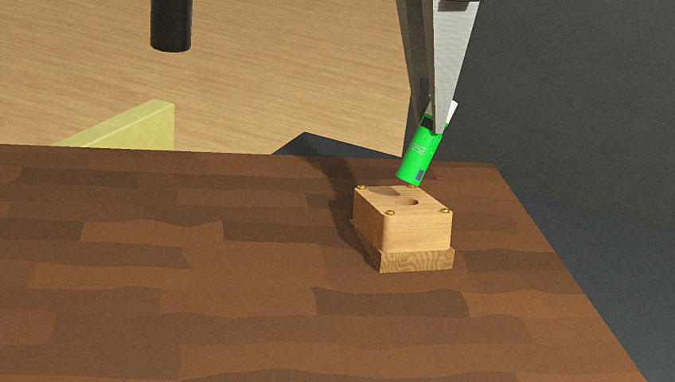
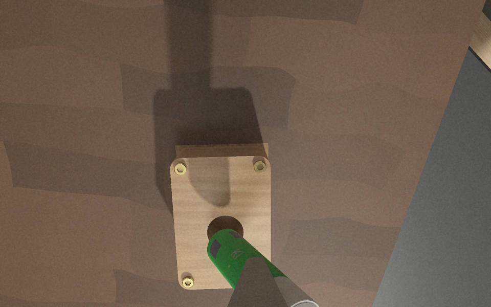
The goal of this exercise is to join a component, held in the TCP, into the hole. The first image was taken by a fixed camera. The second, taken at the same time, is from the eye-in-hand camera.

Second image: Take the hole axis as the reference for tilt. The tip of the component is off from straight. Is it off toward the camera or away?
away

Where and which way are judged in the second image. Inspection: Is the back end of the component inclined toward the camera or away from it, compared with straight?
The back end is inclined 5° toward the camera.

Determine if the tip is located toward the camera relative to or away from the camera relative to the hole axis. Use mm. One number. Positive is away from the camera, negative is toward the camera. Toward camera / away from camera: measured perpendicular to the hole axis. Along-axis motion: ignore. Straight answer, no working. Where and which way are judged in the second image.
-0.1

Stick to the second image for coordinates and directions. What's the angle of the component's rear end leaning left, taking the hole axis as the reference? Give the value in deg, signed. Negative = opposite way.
-24

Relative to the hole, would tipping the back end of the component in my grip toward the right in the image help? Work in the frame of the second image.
No
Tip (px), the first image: (406, 181)
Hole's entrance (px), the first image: (405, 201)
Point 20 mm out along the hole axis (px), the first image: (407, 174)
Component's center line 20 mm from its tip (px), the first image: (418, 155)
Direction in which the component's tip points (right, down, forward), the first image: [-0.42, 0.90, 0.09]
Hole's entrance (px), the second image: (225, 232)
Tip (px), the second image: (224, 246)
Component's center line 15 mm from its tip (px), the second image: (236, 259)
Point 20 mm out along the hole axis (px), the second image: (224, 251)
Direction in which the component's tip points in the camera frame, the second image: [-0.43, -0.16, 0.89]
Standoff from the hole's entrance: 15.0 mm
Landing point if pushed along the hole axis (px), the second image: (225, 232)
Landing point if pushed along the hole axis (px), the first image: (405, 201)

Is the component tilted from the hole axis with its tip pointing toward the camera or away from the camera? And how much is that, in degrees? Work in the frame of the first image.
Toward, 12°

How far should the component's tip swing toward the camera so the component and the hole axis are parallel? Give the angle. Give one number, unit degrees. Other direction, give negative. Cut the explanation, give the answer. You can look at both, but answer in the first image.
-12
